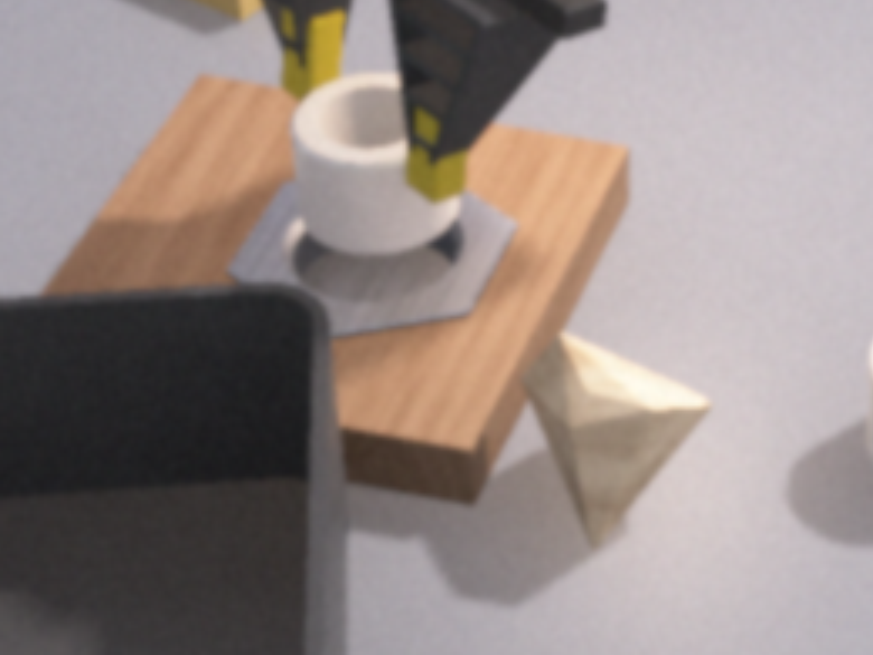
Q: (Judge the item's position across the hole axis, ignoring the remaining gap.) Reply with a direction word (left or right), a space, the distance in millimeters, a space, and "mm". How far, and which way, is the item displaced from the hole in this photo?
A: right 1.6 mm
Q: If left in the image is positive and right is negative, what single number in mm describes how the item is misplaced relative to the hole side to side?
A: -1.6 mm
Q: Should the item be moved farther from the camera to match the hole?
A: No
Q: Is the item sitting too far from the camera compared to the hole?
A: Yes
